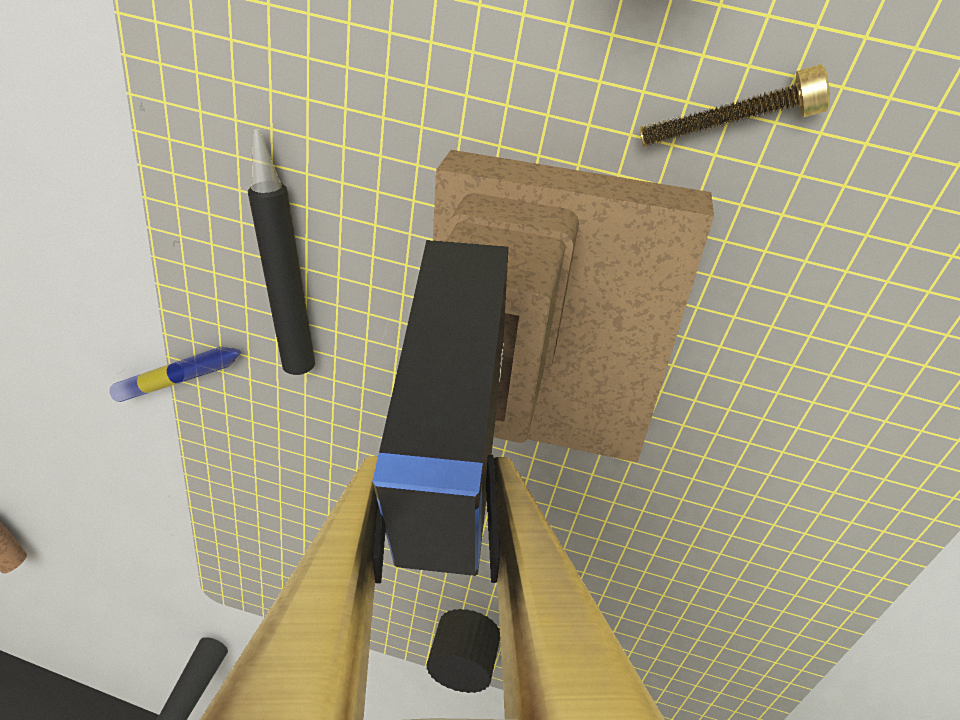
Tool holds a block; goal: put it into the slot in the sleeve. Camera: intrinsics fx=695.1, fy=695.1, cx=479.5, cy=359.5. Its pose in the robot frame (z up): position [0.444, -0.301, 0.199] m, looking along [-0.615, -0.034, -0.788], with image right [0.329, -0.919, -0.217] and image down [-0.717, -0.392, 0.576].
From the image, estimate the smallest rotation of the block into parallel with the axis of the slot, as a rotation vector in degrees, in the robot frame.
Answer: [-11, 14, 0]
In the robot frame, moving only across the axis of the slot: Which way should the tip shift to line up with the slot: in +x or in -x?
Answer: -x
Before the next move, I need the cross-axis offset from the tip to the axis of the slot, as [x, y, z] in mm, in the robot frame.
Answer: [-33.0, -8.2, 0.0]
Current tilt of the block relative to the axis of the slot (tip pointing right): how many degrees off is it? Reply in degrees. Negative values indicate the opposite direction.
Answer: -11
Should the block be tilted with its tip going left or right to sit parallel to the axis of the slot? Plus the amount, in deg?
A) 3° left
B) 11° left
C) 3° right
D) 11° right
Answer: D
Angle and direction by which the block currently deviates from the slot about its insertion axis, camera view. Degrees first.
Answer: 2° counterclockwise
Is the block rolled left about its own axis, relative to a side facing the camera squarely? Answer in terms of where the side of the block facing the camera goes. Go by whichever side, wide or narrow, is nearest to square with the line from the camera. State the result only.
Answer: yes
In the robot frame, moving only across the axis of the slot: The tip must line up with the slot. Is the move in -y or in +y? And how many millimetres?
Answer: -y, 8.2 mm
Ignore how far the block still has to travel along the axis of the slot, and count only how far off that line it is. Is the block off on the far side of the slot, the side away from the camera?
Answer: No
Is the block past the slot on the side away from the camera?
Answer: No
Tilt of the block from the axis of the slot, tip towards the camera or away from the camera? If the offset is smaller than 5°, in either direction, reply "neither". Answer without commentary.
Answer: towards
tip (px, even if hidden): (468, 301)
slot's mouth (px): (478, 365)
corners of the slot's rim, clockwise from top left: (450, 302), (519, 315), (504, 421), (443, 409)
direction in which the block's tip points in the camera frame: [0.11, -0.80, 0.60]
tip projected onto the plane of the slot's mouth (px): (493, 245)
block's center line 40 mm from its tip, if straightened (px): (407, 436)
